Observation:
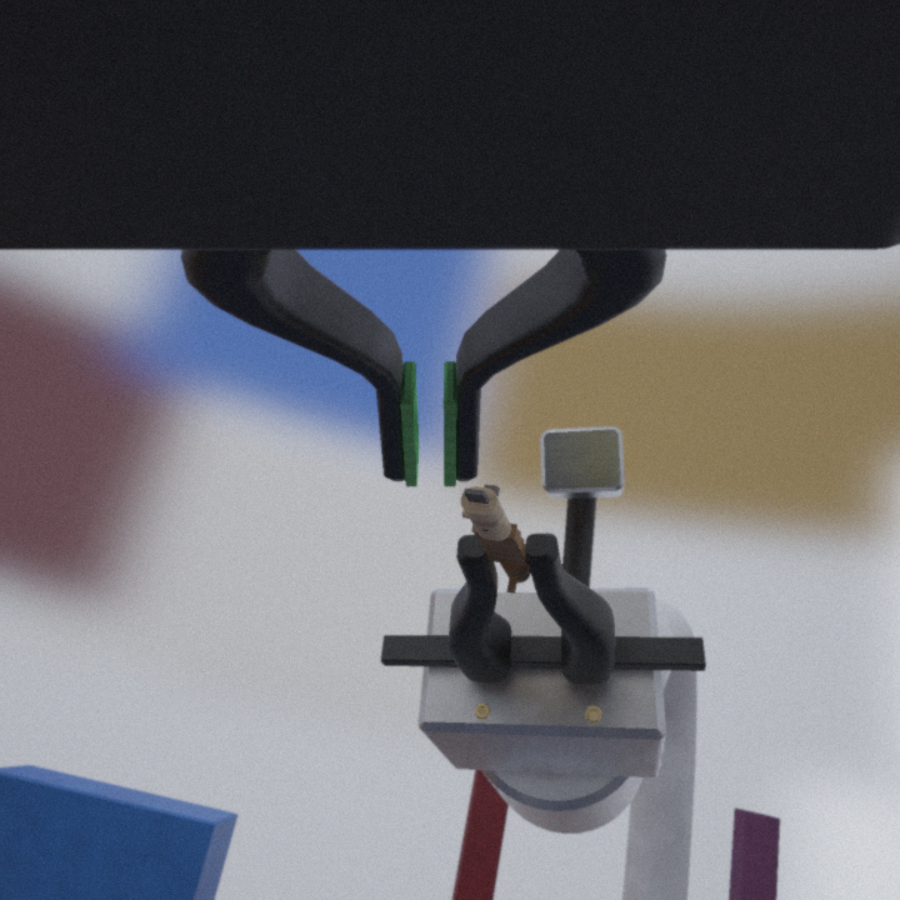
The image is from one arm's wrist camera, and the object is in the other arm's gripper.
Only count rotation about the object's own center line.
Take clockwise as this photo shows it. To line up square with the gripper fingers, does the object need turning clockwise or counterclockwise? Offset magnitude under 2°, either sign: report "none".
Counterclockwise
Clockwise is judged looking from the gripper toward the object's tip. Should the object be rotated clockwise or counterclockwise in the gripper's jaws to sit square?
Clockwise
